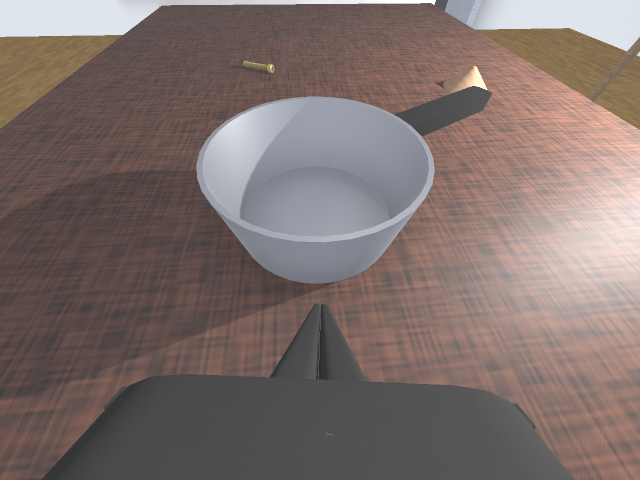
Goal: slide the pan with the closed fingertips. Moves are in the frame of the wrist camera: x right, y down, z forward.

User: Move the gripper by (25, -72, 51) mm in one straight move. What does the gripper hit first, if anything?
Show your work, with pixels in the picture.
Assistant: Path of the gripper's tip: (320, 319) to (359, 182)
Height above the table: 58 mm to 58 mm
After 33 mm, a finger hits the pan at (334, 242).
Answer: The pan
